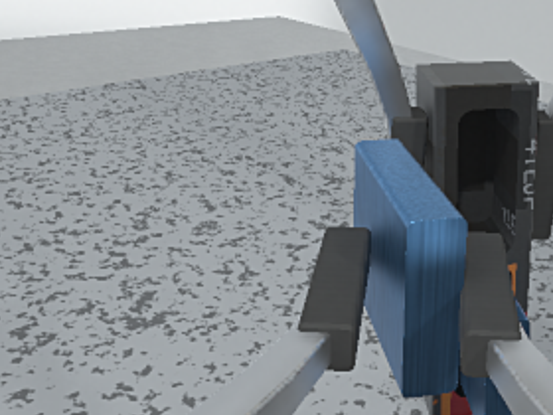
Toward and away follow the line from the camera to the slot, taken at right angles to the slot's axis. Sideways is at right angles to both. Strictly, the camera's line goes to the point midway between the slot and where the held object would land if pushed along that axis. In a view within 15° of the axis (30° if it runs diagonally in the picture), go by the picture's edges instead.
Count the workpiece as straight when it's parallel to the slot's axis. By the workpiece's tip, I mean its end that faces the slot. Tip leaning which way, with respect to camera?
Toward the camera.

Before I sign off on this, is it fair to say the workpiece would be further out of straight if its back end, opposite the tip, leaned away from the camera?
Yes

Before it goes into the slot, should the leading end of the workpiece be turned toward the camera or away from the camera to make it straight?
away

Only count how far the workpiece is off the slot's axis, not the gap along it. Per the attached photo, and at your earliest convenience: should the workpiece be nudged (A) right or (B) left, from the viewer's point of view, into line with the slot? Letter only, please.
A

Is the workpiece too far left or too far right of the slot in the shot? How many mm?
Left, 21.7 mm

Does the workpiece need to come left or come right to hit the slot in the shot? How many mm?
Right, 21.7 mm

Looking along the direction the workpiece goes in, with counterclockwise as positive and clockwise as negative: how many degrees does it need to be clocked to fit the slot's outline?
2°

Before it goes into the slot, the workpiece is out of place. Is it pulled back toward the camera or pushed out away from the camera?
Pulled back

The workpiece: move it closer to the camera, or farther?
Farther

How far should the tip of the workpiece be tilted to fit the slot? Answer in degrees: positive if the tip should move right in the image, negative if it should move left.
+5°

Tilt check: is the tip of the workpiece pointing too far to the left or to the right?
left

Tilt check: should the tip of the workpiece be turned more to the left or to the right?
right
